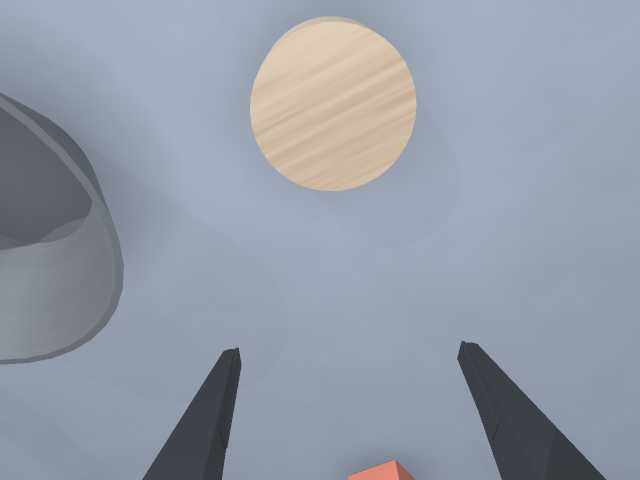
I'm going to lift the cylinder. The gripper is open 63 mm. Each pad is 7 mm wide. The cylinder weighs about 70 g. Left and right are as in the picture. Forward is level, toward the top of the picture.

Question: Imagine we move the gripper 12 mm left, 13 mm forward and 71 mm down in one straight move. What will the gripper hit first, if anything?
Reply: Nothing

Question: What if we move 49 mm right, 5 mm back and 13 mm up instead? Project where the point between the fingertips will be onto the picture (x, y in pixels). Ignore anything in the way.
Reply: [533, 398]

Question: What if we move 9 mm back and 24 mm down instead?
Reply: [341, 317]

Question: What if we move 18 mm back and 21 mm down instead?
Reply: [342, 342]

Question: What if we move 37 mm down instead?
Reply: [340, 274]

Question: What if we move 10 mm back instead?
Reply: [348, 375]

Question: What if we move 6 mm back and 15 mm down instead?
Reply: [345, 328]

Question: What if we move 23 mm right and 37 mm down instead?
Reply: [402, 273]

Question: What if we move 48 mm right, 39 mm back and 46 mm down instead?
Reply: [445, 330]
